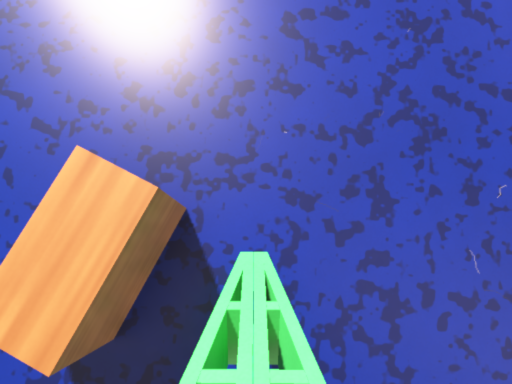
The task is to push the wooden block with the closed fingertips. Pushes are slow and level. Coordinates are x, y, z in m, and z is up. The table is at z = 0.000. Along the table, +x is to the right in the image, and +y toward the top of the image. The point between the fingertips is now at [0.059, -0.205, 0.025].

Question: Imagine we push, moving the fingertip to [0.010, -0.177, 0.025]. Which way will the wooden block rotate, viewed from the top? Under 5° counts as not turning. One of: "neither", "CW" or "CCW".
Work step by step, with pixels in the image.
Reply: The push goes from [253, 272] to [120, 192].
In the image, it goes mostly left.
The center of mass is at [97, 254].
The push's line passes above the center of mass.
Pushing left, above the center of mass, turns it counterclockwise.
Answer: CCW

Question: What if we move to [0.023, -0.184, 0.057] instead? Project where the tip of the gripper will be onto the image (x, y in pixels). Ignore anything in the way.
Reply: [122, 199]

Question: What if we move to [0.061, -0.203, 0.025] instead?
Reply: [259, 266]
